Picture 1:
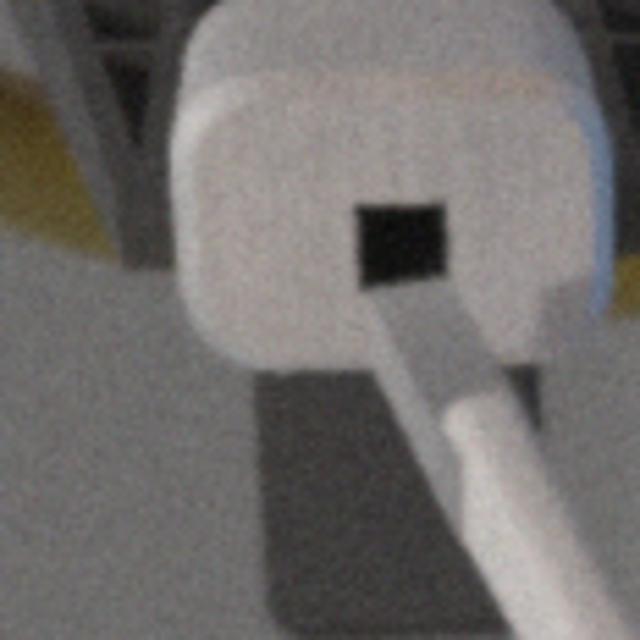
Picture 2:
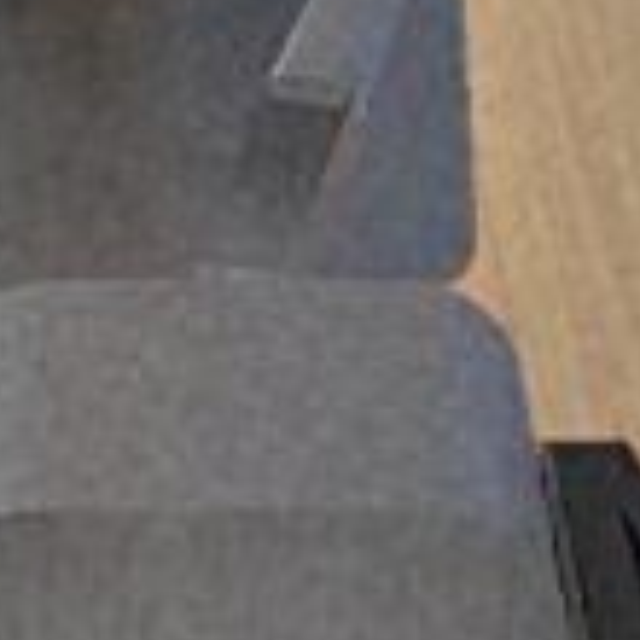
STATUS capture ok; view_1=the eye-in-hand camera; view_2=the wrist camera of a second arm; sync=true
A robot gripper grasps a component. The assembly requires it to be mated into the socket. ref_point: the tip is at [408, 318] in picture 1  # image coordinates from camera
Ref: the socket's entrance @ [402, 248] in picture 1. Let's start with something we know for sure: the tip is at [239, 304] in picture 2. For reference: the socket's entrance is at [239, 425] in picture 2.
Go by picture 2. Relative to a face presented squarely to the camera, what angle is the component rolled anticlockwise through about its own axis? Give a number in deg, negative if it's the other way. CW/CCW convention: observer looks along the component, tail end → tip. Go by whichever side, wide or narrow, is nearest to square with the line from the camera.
-16.6

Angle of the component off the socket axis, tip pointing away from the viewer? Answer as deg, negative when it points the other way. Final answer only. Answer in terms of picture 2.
12.4

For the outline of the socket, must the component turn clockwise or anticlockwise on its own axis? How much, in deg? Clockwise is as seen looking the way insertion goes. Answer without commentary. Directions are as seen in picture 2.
clockwise, 1.2°

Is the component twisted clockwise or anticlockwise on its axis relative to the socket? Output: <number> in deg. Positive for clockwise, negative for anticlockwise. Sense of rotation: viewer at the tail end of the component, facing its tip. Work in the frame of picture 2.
-1.2

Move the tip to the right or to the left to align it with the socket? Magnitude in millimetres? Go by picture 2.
0.0 mm

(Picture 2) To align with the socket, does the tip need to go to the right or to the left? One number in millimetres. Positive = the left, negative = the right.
0.0

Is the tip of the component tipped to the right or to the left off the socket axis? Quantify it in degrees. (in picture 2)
left, 14.1°
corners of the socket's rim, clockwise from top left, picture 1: [355, 206], [445, 204], [449, 289], [360, 291]
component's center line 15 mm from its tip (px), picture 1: [484, 461]
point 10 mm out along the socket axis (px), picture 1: [406, 303]
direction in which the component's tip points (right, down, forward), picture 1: [-0.37, -0.63, 0.68]
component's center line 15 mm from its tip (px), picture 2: [305, 136]
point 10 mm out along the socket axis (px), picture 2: [239, 328]
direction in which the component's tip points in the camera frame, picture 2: [-0.24, 0.64, -0.73]
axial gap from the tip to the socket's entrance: 12.9 mm
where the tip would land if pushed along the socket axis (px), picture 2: [240, 426]
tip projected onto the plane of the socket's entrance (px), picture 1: [403, 247]
